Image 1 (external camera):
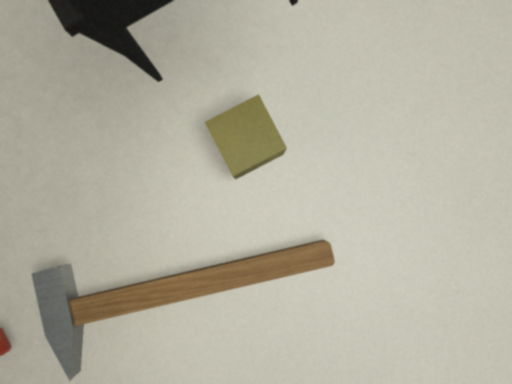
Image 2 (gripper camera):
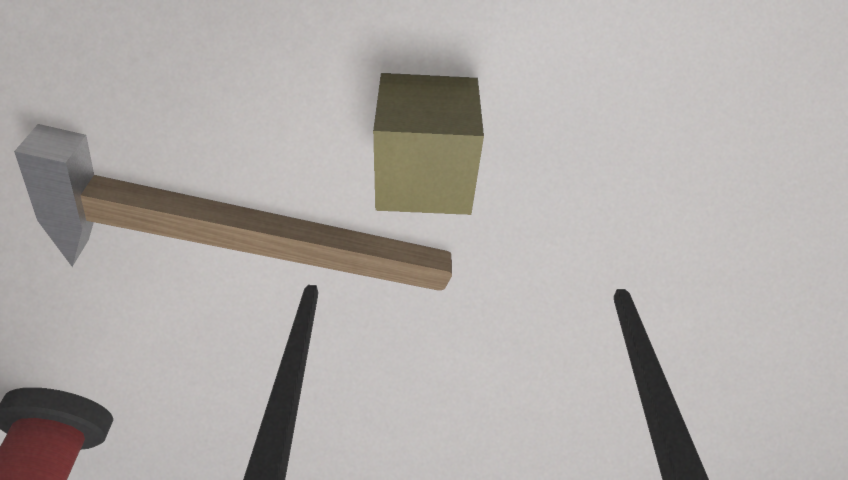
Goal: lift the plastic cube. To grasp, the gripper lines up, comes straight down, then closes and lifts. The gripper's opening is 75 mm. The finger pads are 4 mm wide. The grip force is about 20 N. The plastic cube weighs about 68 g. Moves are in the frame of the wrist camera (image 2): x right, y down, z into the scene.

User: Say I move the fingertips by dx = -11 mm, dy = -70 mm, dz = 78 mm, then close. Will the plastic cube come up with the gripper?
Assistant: No

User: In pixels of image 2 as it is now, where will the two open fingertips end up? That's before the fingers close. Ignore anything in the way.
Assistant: (330, 96) and (517, 98)
